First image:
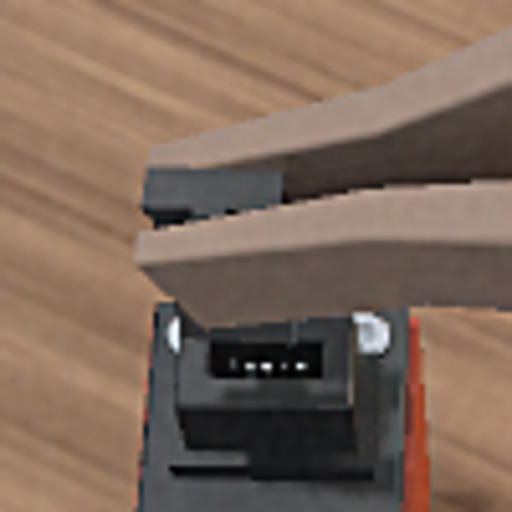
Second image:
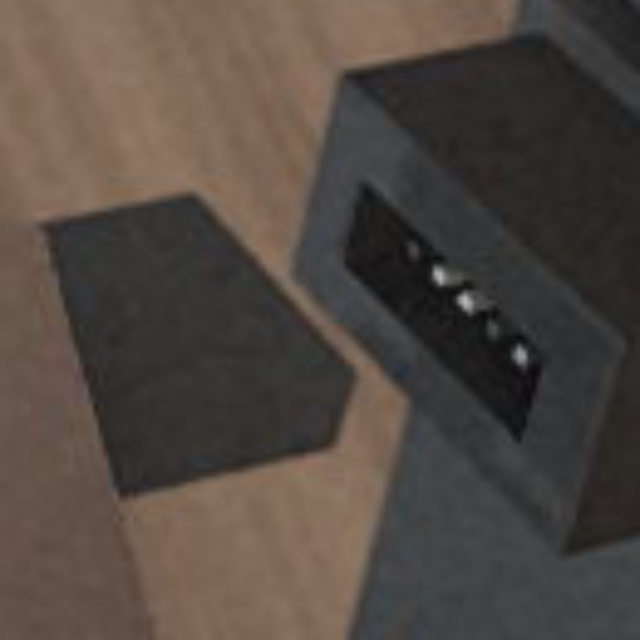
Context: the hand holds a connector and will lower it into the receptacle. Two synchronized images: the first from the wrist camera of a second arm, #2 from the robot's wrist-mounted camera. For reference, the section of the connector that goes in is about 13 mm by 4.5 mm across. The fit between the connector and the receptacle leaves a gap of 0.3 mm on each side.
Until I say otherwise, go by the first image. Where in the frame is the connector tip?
[241, 325]

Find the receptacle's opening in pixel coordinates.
[265, 359]

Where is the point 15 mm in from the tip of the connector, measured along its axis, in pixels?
[227, 258]

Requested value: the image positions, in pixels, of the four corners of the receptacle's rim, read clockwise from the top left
[209, 339], [324, 341], [322, 379], [206, 377]

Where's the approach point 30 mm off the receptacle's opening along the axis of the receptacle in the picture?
[239, 228]

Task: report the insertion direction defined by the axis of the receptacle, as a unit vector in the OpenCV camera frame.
[-0.03, 0.43, 0.90]

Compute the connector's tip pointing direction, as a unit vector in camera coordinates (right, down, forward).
[-0.03, 0.44, 0.90]

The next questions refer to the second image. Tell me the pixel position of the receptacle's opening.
[440, 308]

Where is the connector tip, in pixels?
[268, 315]

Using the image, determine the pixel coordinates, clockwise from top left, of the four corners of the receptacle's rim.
[363, 178], [546, 356], [520, 444], [341, 263]

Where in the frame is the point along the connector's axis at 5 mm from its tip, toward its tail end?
[179, 335]

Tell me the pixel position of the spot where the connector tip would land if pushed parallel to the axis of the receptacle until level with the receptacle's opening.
[413, 282]

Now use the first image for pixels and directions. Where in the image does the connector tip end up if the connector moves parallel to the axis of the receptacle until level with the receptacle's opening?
[248, 359]

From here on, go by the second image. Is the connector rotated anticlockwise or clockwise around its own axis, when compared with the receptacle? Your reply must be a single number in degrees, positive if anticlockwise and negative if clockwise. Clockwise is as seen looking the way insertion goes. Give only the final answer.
-2

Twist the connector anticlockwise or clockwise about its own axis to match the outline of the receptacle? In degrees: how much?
anticlockwise, 2 deg

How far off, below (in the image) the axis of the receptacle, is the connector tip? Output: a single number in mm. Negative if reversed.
-1.4

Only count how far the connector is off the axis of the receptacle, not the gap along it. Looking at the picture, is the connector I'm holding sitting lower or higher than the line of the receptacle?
higher

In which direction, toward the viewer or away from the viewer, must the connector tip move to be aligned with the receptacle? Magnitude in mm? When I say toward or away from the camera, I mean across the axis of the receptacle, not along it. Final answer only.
toward, 1.4 mm

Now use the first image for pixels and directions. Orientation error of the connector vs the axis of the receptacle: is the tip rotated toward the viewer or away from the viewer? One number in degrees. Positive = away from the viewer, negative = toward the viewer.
-1
